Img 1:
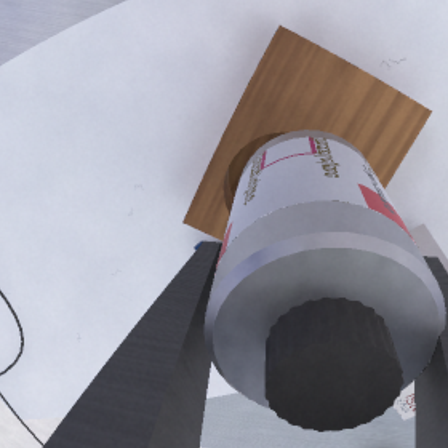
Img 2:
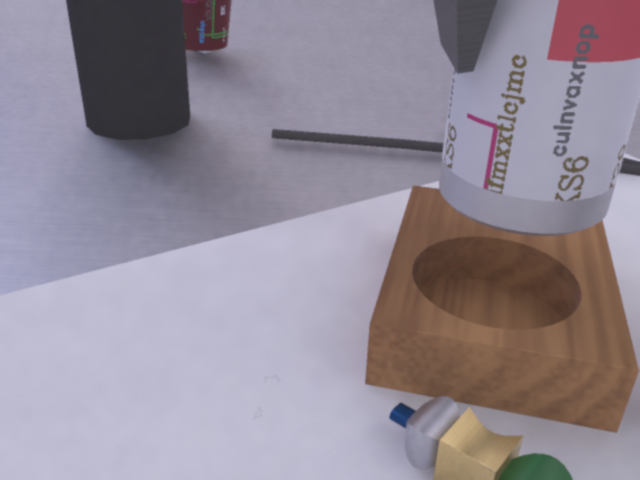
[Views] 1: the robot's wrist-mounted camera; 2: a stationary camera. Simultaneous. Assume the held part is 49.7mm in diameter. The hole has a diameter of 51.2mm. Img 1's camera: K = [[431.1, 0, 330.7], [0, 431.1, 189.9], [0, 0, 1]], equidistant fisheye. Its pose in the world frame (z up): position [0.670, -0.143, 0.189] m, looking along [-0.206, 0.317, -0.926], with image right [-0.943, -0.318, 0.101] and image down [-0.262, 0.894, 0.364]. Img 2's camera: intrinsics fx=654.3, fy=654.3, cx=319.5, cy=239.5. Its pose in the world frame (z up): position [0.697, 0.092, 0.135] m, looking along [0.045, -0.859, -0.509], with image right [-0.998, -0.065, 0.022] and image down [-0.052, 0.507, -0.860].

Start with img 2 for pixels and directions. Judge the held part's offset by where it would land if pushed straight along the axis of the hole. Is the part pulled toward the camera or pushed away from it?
pushed

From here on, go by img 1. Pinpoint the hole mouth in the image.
[284, 192]

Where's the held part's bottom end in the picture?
[307, 196]

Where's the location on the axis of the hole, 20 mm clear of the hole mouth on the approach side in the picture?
[284, 212]

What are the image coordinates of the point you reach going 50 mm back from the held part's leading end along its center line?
[317, 270]

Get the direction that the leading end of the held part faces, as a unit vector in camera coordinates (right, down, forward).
[-0.10, -0.37, 0.93]

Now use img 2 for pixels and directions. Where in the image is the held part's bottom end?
[520, 198]

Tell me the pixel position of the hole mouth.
[494, 278]

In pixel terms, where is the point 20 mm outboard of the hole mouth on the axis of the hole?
[505, 221]

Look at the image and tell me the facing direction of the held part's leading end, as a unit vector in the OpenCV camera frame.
[-0.02, 0.86, 0.51]

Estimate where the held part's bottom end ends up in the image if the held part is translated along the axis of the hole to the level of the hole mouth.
[507, 262]

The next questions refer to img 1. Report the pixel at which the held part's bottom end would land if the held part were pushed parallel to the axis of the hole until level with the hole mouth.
[304, 174]

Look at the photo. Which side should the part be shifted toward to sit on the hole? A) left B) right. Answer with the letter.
A

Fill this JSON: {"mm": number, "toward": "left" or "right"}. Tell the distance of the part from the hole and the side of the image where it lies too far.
{"mm": 8.6, "toward": "right"}
